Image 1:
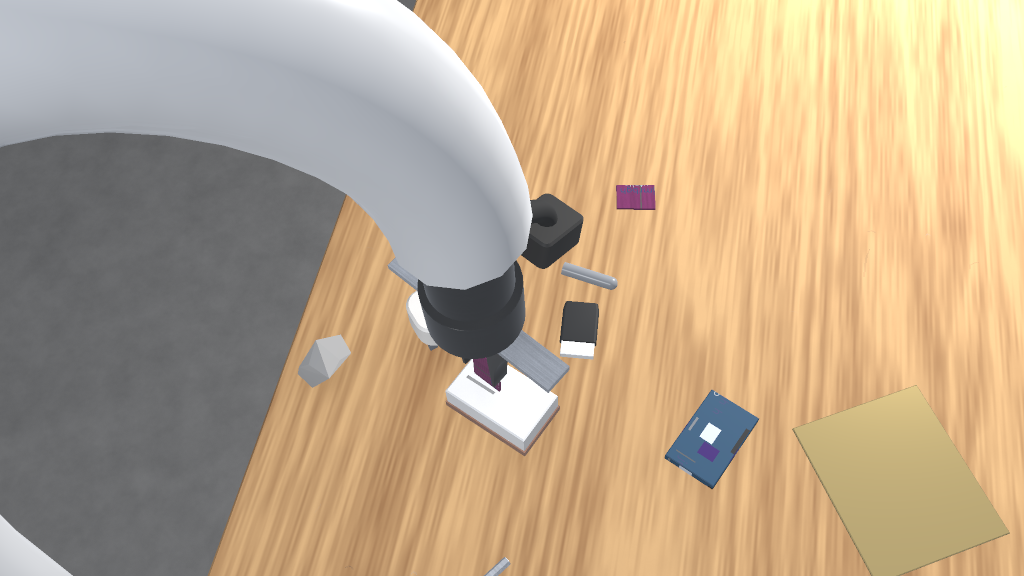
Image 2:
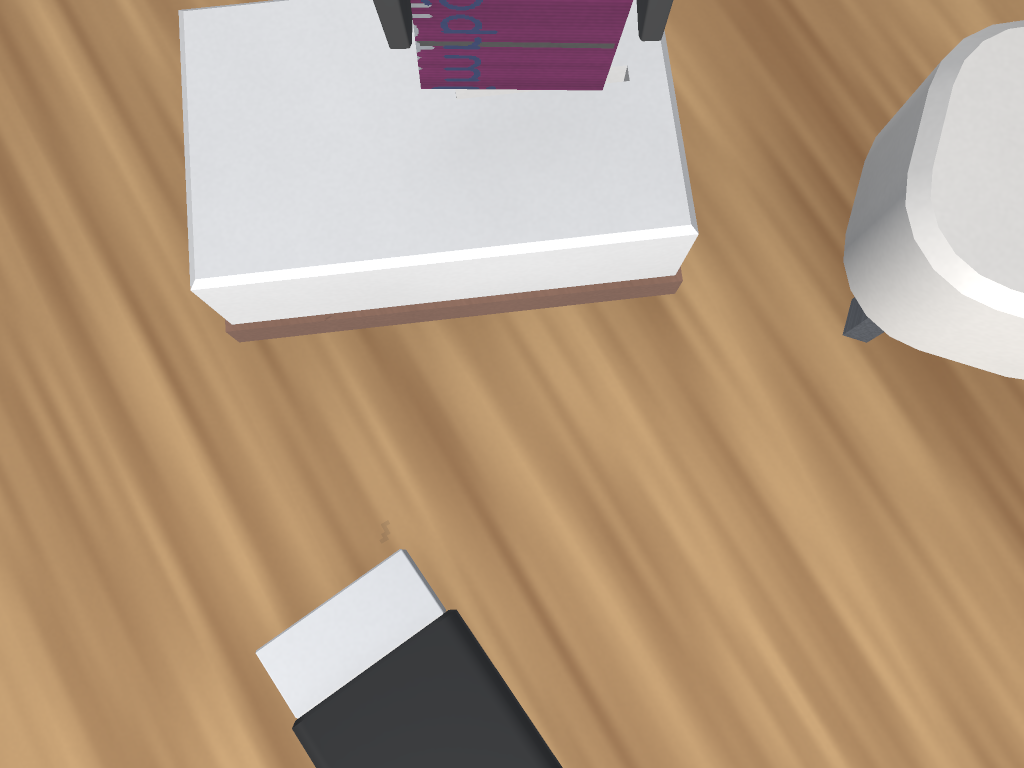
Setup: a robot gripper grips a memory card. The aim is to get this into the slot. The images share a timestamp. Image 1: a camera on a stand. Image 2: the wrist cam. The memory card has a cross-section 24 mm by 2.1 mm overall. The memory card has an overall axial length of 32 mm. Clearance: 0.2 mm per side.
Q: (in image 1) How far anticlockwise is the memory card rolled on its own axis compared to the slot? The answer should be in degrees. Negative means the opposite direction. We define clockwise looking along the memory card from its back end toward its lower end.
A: -6

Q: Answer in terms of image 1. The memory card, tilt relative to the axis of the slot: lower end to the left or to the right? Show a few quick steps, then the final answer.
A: Lower end at (487, 381)
30 mm back along its center line: (485, 358)
If it were straight, that would be at (485, 362)
The difference has a component of 1.3 px to the right
At about 1.46 px/mm, that's 1.3 / 1.46 = 0.9 mm
Its back end leans asin(0.9 / 30) = 2° that way, so its lower end points to the left
So: Left

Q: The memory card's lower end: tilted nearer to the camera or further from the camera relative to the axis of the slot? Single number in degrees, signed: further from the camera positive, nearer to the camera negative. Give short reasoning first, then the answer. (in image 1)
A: If it were straight, the memory card would be seen about 26° from end-on
It's seen about 32° from end-on
Its back end leans 32 - 26 = 6° further from the camera, so its lower end points nearer to the camera
So: -6

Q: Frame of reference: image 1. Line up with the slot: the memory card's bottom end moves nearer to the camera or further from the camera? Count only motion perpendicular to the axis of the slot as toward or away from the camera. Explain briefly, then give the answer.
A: Image 1: lower end at (487, 381), slot at (480, 384)
Image 2: lower end at (512, 82), slot at (542, 82)
Let g be the gap along the axis, d the offset away from image 1's camera, and s the offset to the right in image 1
s ≈ 5.3 mm
In image 1 it looks 1.4 mm out along the axis: 0.44 g + 0.9 d - 0.01 s = 1.4
In image 2 it looks -0.3 mm out along the axis: 0.51 g - 0.5 d - 0.69 s = -0.3
Solving: g = 5.5 mm, d = -1.1 mm
So: Further
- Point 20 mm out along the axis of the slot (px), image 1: (478, 372)
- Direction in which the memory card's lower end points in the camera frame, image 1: [0.02, 0.60, 0.80]
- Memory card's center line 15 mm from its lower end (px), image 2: (518, 22)
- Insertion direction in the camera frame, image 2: [0.00, 0.20, 0.98]
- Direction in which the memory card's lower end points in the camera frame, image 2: [-0.05, 0.12, 0.99]
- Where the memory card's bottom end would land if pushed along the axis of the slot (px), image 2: (512, 104)
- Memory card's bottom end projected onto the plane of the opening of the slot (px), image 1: (488, 384)

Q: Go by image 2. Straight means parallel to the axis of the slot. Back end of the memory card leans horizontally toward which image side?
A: Right

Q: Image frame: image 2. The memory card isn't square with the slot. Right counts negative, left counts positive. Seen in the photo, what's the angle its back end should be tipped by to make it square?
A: 3°

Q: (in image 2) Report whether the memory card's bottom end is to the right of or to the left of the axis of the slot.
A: Left

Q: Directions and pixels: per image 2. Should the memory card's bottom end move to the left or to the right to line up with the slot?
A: Right
